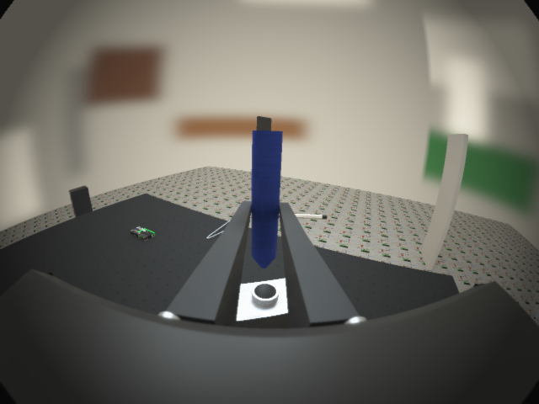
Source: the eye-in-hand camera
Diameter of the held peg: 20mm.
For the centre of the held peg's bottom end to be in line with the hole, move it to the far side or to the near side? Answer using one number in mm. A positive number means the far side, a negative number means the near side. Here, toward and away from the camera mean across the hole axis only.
-0.3
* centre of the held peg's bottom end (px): (263, 266)
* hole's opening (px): (265, 290)
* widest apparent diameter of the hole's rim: 23 px
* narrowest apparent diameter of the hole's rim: 15 px
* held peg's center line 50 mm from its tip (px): (265, 211)
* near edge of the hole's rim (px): (265, 299)
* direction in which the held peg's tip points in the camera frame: [-0.03, 0.94, 0.33]
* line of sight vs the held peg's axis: 52 deg
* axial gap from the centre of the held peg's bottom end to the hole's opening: 29.2 mm
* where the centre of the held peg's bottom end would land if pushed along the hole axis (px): (262, 290)
